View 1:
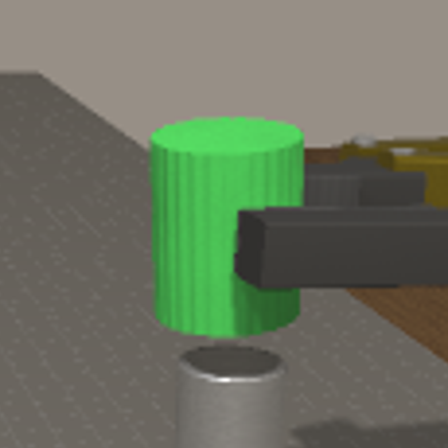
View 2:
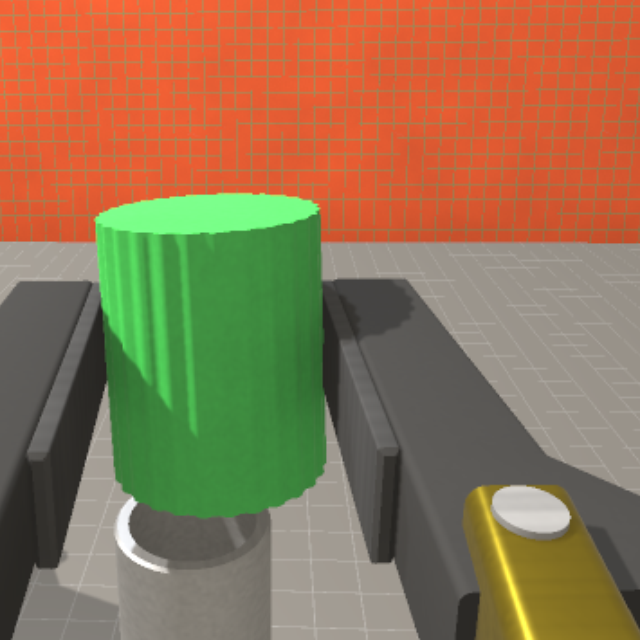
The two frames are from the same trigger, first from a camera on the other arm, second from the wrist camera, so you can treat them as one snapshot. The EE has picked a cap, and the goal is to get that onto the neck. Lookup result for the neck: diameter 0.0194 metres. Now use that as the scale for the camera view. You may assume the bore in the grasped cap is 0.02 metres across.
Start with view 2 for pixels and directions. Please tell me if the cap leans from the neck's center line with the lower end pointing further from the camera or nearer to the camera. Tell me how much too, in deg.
Nearer, 4°

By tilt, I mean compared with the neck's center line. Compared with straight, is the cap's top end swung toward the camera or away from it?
The top end is swung away from the camera.

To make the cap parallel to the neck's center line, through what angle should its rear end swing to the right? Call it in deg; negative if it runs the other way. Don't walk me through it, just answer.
2
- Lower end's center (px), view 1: (227, 311)
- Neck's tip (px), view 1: (232, 361)
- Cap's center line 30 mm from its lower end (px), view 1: (226, 138)
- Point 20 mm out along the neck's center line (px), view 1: (239, 249)
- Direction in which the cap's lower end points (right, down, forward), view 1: [0.03, 0.87, 0.48]
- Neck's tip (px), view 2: (192, 518)
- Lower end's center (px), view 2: (220, 459)
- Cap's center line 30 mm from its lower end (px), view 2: (208, 215)
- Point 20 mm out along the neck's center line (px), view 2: (188, 369)
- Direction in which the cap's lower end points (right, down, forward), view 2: [0.05, 0.98, 0.18]
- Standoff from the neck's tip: 0.0081 m
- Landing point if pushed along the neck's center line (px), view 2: (221, 517)
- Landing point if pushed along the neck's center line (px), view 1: (224, 355)
